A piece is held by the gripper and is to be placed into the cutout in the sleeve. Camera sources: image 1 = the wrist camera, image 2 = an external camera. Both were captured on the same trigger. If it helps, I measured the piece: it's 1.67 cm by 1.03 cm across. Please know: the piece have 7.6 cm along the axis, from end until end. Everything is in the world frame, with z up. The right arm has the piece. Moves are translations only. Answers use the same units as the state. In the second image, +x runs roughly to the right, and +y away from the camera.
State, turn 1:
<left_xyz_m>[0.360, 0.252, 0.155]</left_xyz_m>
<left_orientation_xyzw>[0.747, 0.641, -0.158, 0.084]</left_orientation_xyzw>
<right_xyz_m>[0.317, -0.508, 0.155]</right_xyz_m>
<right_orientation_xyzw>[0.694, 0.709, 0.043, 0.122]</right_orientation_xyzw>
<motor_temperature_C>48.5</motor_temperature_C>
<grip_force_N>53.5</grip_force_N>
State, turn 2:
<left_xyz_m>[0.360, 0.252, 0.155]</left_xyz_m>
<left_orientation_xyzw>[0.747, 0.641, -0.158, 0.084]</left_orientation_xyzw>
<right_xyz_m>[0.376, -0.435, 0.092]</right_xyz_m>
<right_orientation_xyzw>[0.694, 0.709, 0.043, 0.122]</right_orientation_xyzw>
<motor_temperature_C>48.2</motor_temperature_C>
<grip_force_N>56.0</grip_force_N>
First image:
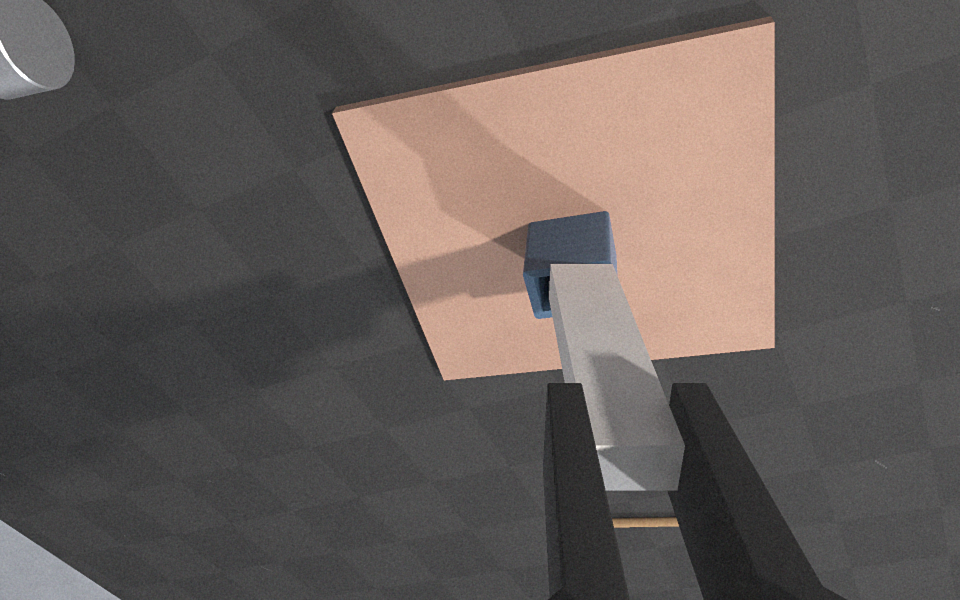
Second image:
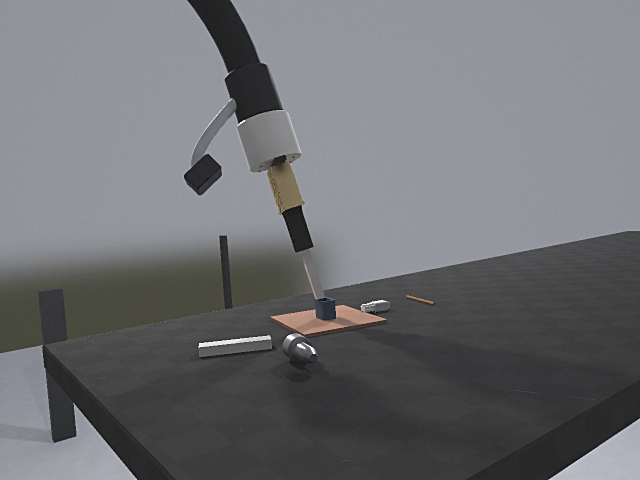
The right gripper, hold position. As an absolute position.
[0.376, -0.435, 0.092]
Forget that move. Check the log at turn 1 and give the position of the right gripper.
[0.317, -0.508, 0.155]
